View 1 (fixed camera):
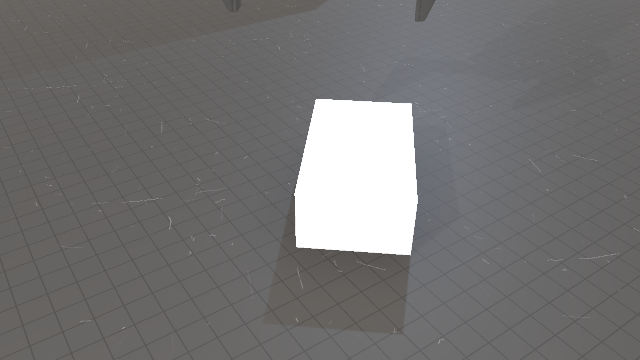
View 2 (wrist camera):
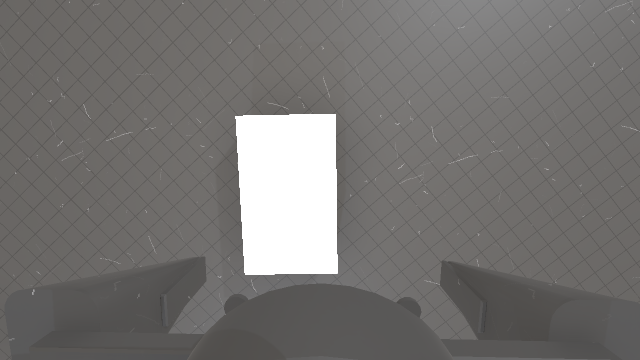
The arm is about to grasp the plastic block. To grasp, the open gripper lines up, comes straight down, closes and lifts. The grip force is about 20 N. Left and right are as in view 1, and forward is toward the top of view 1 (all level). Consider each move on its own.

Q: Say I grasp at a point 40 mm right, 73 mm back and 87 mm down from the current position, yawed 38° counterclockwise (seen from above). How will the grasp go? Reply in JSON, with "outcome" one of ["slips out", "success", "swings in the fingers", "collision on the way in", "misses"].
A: {"outcome": "slips out"}

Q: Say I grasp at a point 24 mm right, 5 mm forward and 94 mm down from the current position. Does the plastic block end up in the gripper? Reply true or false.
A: true

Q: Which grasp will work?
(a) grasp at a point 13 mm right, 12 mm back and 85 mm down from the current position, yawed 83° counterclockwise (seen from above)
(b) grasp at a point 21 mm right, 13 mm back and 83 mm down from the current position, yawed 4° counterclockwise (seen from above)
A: (b)

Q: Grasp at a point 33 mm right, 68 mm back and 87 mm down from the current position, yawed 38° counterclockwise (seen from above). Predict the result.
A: It slips out as the fingers close.

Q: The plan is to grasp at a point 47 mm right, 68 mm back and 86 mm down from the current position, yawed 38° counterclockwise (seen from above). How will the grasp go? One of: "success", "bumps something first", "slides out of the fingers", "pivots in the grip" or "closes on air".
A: slides out of the fingers

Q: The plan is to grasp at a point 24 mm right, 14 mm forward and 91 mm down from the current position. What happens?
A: It's held firmly, and lifts cleanly.

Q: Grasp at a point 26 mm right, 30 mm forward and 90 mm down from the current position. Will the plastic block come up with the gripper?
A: Yes

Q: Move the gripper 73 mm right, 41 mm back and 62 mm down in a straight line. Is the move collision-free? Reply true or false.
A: true

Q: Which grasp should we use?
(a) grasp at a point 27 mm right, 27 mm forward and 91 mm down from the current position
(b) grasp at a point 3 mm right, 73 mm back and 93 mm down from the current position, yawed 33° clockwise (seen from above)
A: (a)
